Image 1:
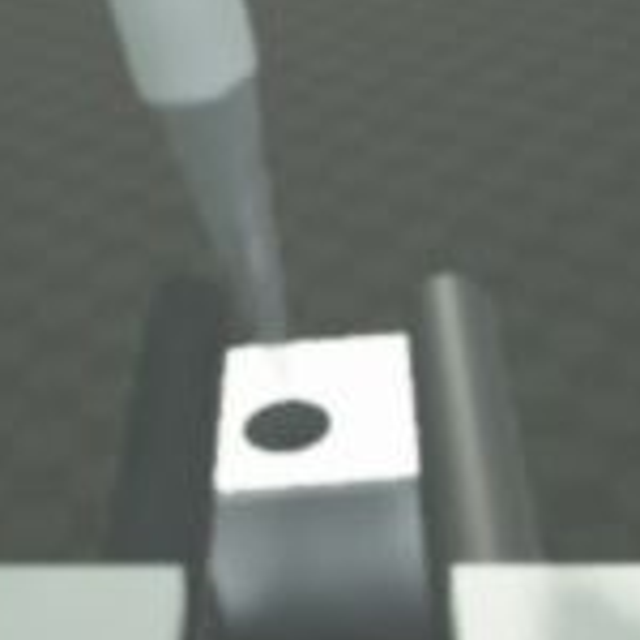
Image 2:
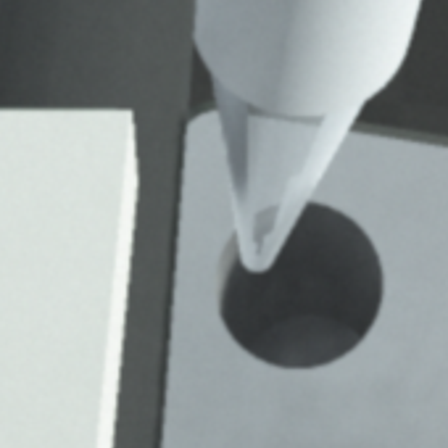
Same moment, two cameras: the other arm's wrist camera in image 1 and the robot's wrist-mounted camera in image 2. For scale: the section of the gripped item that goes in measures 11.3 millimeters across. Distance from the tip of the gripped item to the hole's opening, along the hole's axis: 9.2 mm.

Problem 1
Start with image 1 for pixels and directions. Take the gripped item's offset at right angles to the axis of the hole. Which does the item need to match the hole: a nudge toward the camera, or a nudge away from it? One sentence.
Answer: It needs a nudge away from the camera.

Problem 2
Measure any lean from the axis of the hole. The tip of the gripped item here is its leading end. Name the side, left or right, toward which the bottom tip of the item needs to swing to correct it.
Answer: left

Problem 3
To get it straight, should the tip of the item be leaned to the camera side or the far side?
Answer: Lean it 5° to the far side.

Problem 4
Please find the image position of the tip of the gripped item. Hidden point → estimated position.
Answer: (284, 380)

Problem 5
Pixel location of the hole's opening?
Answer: (287, 425)

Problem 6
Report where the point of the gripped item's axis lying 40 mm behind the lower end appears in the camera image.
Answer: (195, 68)

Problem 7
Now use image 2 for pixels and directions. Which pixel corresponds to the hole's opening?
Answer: (299, 284)

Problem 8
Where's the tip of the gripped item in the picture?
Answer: (257, 256)

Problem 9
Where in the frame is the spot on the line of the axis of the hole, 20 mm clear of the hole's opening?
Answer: (292, 213)

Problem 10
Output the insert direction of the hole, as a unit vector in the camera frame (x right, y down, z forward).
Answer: [0.00, 0.44, 0.90]

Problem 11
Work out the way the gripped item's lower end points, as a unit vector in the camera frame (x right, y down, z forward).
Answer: [-0.10, 0.54, 0.84]

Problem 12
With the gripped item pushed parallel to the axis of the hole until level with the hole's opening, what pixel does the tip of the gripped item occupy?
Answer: (261, 287)

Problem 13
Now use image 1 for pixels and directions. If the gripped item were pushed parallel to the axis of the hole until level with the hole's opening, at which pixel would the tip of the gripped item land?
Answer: (292, 438)
